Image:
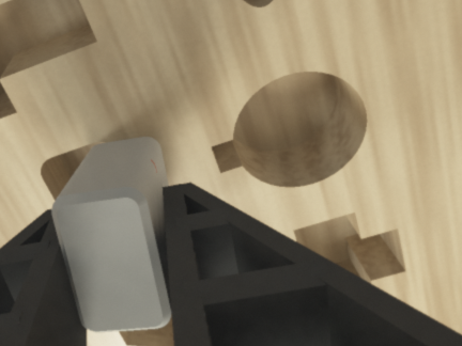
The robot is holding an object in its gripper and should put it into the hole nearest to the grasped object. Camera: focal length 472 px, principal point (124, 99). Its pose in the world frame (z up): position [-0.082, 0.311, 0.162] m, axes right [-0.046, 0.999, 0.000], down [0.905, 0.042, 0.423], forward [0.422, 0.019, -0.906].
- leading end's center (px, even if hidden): (134, 193)
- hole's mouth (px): (96, 199)
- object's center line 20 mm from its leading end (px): (112, 259)
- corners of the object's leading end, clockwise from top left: (93, 148), (154, 139), (174, 237), (116, 244)
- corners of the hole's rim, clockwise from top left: (33, 163), (110, 136), (155, 232), (84, 253)
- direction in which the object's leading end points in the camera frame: [0.16, -0.23, 0.96]
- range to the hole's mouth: 8.5 cm
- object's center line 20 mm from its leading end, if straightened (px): (137, 287)
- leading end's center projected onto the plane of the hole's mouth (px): (134, 184)
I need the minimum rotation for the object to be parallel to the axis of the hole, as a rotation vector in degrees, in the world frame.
[-10, 11, 0]
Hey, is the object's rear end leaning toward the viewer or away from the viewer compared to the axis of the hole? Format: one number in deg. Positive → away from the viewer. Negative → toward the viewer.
-11.6
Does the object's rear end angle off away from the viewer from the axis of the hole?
no
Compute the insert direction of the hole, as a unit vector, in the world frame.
[0.00, 0.00, -1.00]
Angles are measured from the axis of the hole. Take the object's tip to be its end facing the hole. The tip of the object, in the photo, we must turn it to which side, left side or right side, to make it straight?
left
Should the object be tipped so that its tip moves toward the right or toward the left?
Its tip should move toward the left.
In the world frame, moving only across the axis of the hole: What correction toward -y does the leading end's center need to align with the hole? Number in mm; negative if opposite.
6
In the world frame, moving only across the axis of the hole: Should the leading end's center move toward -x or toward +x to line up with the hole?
+x
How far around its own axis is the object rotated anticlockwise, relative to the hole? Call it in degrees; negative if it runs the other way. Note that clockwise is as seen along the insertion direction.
-8.5
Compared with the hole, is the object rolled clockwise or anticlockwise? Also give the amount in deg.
clockwise, 8.5°
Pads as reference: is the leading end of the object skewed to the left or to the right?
right
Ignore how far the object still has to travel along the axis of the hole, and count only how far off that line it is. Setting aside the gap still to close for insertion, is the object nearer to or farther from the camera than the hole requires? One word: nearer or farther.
nearer
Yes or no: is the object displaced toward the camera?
Yes
